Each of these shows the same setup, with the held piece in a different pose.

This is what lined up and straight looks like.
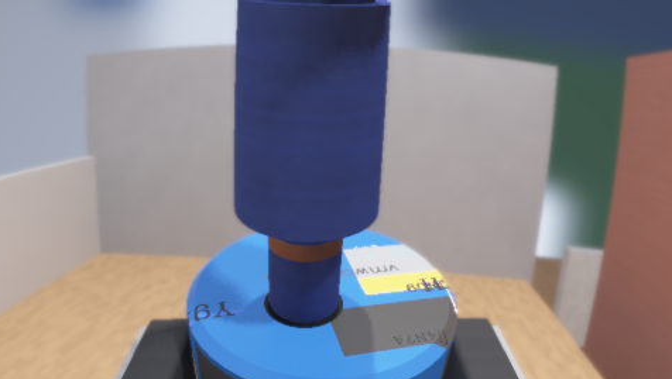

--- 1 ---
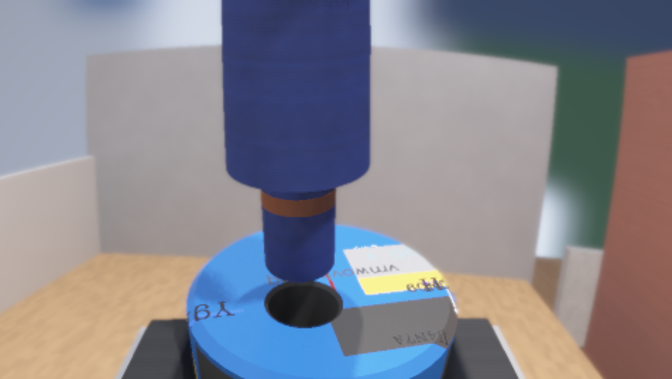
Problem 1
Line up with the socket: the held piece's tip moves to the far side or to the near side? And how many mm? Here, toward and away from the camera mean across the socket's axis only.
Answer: Near side, 4.0 mm
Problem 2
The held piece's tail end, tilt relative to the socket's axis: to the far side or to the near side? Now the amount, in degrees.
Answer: 0 degrees
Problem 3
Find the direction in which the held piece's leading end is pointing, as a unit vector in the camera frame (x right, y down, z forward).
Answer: [-0.01, 0.76, 0.65]

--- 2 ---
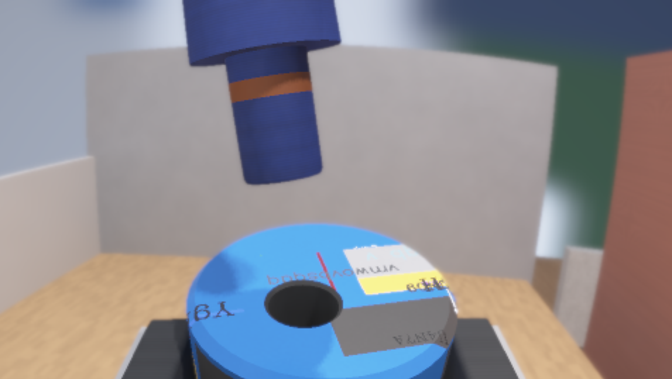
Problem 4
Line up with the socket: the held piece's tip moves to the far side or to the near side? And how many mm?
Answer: Near side, 0.5 mm
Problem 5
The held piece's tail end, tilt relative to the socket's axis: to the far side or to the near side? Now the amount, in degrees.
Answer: Far side, 16 degrees
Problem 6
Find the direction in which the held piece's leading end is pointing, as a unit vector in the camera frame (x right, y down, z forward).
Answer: [0.13, 0.90, 0.42]

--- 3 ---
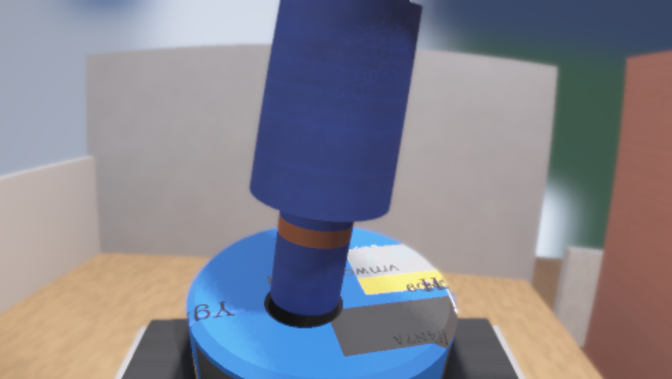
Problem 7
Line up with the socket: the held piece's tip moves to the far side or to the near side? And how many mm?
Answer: Far side, 0.1 mm
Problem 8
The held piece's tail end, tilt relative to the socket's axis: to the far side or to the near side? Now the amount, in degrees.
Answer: Far side, 7 degrees
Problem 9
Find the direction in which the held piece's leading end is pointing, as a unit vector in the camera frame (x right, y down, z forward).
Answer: [-0.15, 0.83, 0.54]
